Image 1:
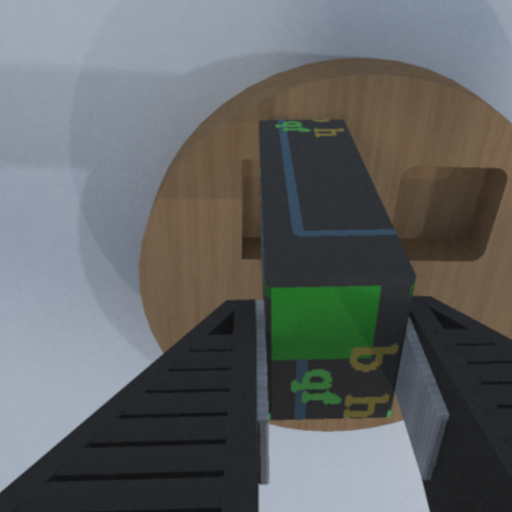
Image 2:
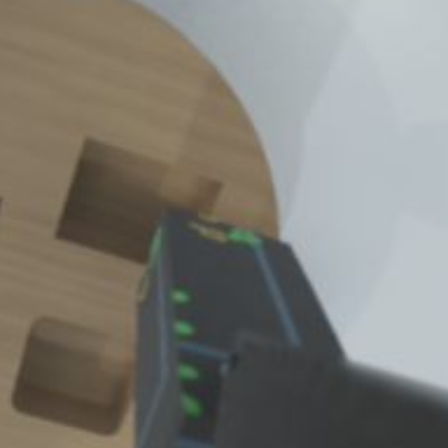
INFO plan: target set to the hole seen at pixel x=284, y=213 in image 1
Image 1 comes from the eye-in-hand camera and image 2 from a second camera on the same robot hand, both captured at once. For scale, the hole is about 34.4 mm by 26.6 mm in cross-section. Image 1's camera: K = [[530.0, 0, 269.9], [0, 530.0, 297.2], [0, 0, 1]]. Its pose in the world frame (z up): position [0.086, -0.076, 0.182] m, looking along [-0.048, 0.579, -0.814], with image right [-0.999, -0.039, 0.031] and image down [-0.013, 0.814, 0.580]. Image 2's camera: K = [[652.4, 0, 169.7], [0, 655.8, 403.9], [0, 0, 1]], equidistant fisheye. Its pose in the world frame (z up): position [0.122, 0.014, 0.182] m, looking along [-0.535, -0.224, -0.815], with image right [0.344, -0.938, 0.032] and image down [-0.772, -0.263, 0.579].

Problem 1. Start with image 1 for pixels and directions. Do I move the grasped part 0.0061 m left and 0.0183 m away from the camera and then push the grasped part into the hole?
Not yet. Roll the grasped part 2 deg clockwise, as seen from its tail end. Then make that move, and slide it straight in.
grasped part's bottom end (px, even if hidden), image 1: [299, 173]
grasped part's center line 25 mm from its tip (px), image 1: [307, 214]
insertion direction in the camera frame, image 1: [-0.03, -0.58, 0.81]
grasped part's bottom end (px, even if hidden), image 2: [212, 265]
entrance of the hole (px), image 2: [137, 209]
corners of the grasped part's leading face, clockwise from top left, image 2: [168, 208], [284, 244], [253, 318], [142, 287]
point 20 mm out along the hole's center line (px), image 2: [135, 239]
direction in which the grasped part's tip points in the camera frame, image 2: [-0.03, -0.58, 0.82]
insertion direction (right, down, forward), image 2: [-0.03, -0.58, 0.81]
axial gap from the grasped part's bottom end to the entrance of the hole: 0.0143 m
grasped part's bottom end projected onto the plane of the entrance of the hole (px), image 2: [207, 242]
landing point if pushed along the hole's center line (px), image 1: [295, 154]
